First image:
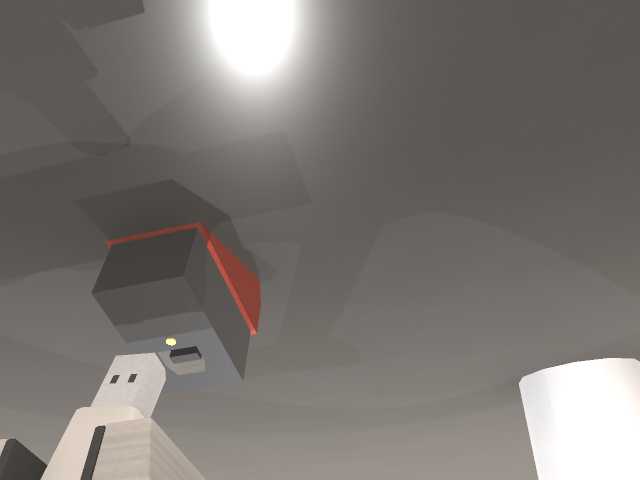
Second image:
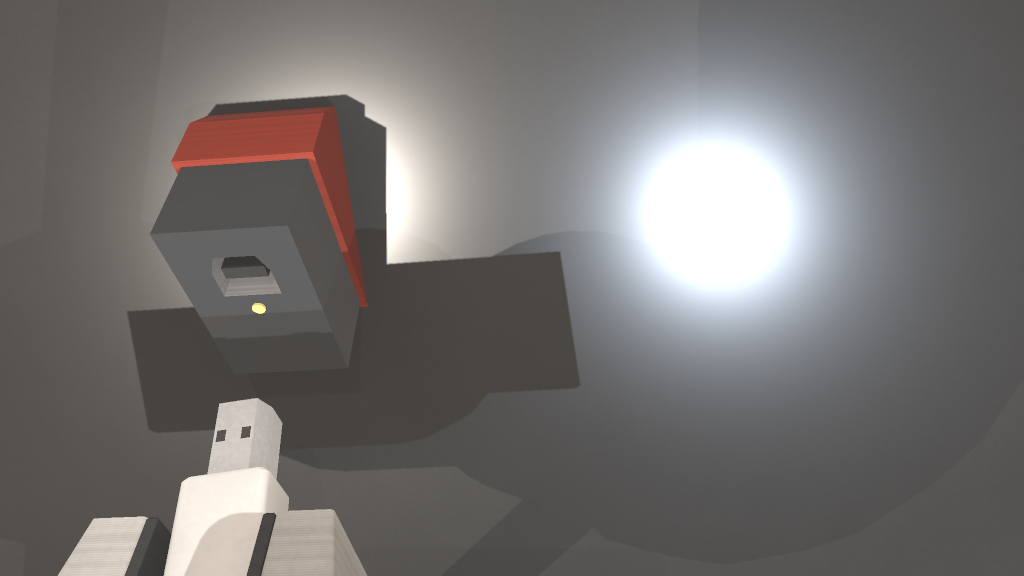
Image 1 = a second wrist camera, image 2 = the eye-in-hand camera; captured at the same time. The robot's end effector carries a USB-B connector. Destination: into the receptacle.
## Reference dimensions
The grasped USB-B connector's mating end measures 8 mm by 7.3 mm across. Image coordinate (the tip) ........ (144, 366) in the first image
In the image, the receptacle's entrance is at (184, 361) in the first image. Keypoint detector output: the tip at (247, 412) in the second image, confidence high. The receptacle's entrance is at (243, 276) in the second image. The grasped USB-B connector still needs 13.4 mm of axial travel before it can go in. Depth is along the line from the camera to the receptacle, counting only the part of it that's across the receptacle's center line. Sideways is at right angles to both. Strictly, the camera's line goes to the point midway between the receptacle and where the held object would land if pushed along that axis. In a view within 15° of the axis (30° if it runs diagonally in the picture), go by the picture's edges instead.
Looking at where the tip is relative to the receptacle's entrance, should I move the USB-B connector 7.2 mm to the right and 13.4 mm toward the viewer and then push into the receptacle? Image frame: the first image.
No. That move goes the wrong way. Swing the USB-B connector's back end 6° to the right and 2° toward the viewer, pivoting on its tip. Shift the USB-B connector 7.2 mm to the right and 13.4 mm away from the viewer. Then slide it straight in.
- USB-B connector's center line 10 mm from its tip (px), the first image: (123, 412)
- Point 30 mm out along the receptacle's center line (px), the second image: (182, 461)
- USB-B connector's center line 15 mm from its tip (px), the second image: (234, 507)
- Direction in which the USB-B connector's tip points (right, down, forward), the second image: [-0.10, -0.75, 0.65]
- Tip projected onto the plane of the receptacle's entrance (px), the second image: (267, 341)
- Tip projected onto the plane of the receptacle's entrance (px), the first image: (160, 312)
